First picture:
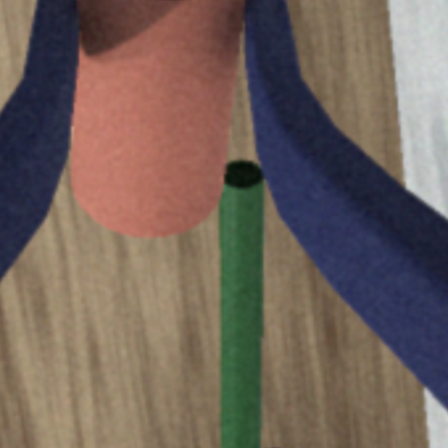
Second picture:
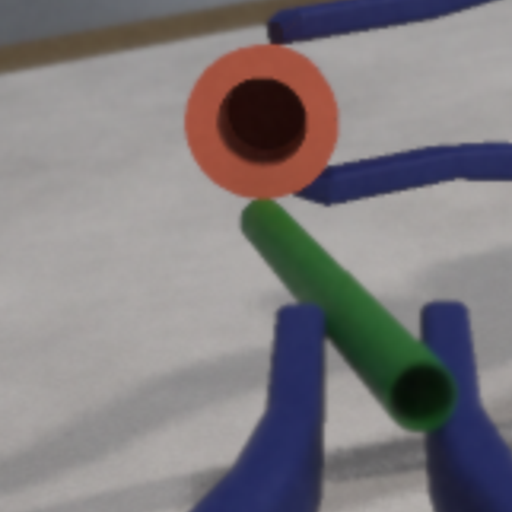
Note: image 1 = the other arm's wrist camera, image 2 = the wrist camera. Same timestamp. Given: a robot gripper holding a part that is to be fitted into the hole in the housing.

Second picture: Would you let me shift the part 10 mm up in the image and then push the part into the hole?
Not yet. Swing the part's tail end 9 degrees left and 3 degrees up in the image, pivoting on its leading end. Then make that move, and guide it straight in.
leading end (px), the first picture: (242, 174)
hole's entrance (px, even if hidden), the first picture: (147, 177)
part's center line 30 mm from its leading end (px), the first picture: (241, 383)
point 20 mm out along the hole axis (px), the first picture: (137, 301)
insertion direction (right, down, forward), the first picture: [0.06, -0.79, -0.61]
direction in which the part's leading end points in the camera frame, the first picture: [-0.02, -0.87, -0.49]
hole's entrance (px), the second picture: (262, 122)
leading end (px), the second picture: (262, 221)
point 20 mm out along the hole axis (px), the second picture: (257, 133)
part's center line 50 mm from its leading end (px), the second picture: (357, 325)
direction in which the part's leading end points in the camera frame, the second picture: [-0.21, -0.16, 0.96]
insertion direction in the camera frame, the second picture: [-0.06, -0.11, 0.99]
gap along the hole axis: 1 mm
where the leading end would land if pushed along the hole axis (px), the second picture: (263, 220)
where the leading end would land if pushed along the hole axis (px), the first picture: (242, 170)
